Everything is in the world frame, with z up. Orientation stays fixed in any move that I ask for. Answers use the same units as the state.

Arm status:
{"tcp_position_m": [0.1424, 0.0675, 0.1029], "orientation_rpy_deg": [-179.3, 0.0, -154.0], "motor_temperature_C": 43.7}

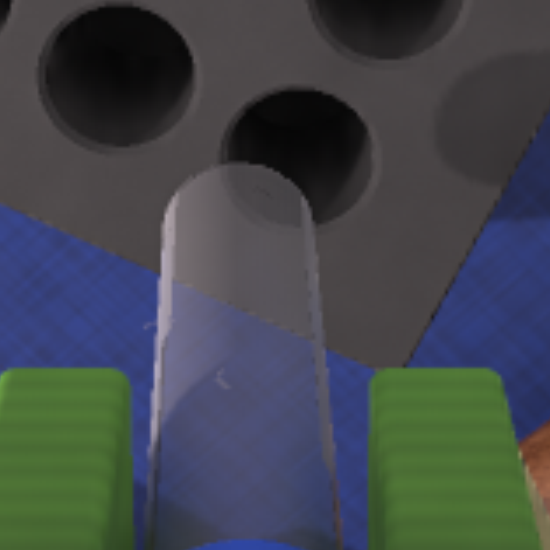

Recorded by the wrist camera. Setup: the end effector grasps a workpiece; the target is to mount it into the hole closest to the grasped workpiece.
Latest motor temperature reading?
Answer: 43.7 C
